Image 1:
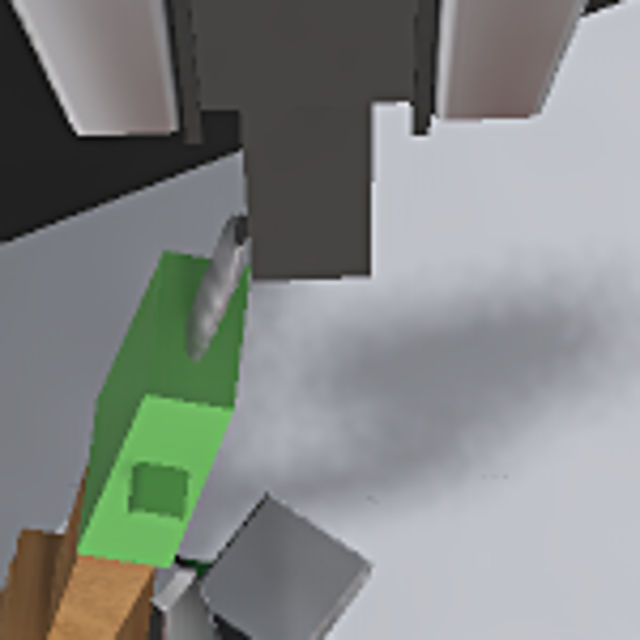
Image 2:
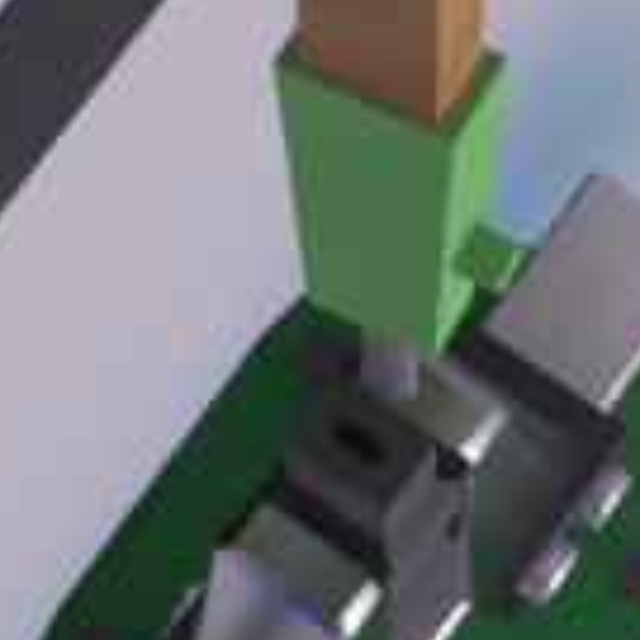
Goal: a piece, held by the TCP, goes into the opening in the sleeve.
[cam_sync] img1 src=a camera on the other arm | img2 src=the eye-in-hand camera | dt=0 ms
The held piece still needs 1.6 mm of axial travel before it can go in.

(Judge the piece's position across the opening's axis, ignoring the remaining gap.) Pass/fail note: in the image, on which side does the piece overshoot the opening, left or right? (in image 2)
Right
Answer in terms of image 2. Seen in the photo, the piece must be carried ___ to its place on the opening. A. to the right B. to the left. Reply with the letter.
B
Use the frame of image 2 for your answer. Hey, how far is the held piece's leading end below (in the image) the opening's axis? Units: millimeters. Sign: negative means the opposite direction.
-3
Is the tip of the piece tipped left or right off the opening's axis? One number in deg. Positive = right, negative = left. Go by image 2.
0
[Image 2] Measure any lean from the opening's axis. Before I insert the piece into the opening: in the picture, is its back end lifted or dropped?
Lifted
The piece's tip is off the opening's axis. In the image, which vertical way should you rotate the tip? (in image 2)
Up
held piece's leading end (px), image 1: (241, 230)
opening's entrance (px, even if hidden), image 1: (308, 208)
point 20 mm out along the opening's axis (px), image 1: (314, 420)
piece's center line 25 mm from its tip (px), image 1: (161, 416)
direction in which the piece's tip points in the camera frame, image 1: [0.18, -0.23, -0.96]
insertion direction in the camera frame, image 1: [-0.04, -0.37, -0.93]
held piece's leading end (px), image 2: (389, 395)
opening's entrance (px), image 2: (359, 441)
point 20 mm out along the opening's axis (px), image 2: (355, 373)
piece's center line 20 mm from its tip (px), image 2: (389, 229)
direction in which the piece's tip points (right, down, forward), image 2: [0.02, 0.51, 0.86]
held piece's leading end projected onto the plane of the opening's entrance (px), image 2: (389, 400)
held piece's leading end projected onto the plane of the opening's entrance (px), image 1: (240, 211)
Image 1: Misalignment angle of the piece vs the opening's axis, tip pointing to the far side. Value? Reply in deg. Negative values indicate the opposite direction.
-9
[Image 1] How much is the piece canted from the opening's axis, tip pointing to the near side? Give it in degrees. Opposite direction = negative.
9
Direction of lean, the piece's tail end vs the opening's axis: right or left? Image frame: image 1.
left
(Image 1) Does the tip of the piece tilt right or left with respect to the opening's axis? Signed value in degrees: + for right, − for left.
12
